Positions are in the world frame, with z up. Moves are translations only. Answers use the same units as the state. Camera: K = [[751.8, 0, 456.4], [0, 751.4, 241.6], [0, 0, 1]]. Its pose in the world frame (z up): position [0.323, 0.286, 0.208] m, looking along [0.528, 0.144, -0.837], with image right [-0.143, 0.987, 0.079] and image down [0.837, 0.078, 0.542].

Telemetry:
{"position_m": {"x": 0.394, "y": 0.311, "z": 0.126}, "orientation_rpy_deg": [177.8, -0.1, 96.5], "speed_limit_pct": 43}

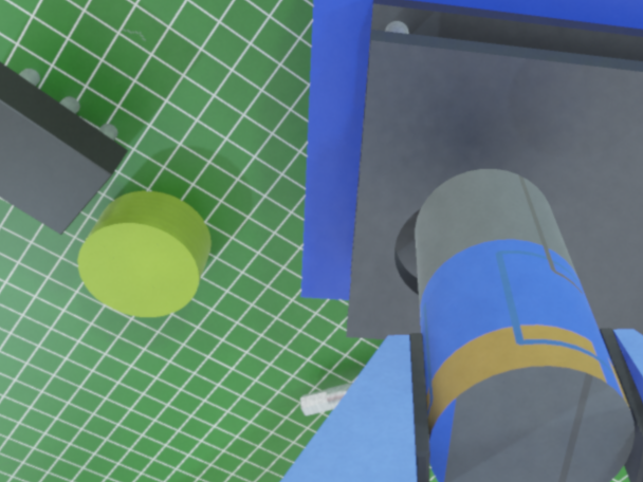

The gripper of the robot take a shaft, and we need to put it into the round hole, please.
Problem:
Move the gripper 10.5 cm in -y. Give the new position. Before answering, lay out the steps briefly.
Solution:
Now at {"x": 0.394, "y": 0.311, "z": 0.126}
Move by {"x": 0.000, "y": -0.105, "z": 0.000}
x: 0.394 + 0.000 = 0.394
y: 0.311 - 0.105 = 0.206
z: 0.126 + 0.000 = 0.126
Answer: {"x": 0.394, "y": 0.206, "z": 0.126}
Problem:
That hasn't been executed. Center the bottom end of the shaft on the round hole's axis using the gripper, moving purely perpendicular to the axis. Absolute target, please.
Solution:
{"x": 0.411, "y": 0.311, "z": 0.126}
